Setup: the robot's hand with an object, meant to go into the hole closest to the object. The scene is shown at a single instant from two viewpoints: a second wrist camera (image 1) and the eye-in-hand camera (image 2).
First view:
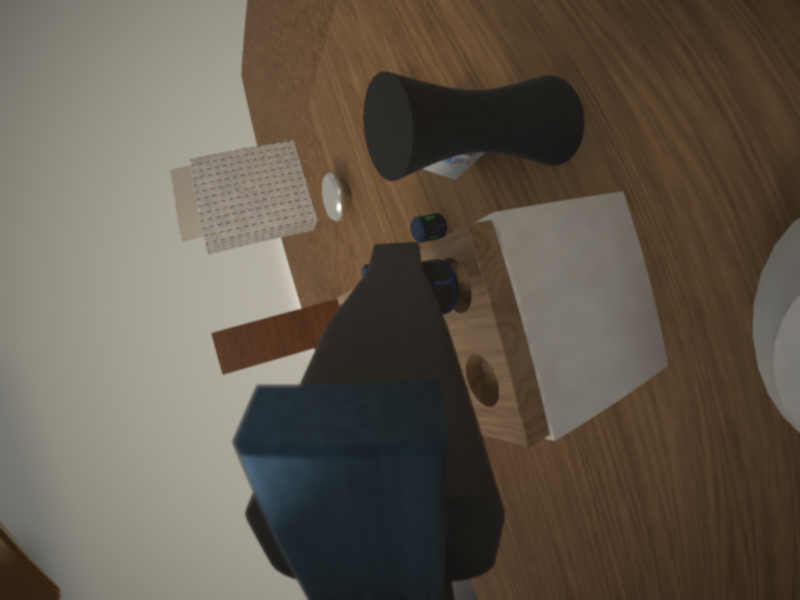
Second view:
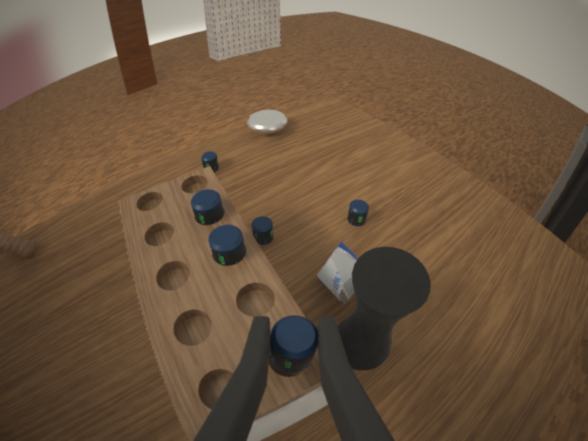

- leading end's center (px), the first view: (446, 285)
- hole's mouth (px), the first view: (454, 285)
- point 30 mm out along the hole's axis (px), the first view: (381, 306)
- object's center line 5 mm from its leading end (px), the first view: (434, 287)
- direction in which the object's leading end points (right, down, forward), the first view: [0.90, -0.17, 0.39]
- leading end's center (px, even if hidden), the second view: (291, 354)
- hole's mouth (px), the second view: (289, 356)
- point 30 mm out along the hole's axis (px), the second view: (288, 332)
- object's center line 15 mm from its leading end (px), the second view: (293, 342)
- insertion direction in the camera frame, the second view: [0.00, 0.69, 0.72]
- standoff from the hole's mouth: 3.9 mm
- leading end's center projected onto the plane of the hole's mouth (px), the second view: (291, 357)
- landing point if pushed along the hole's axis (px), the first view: (455, 283)
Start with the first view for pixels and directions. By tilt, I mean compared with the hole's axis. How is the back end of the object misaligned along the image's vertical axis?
Tilted up
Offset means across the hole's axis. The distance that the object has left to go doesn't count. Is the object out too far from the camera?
No
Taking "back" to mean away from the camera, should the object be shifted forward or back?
back
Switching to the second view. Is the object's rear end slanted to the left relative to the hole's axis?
no
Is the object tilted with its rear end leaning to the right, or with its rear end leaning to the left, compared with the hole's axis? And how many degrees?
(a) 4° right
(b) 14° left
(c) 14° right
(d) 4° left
a
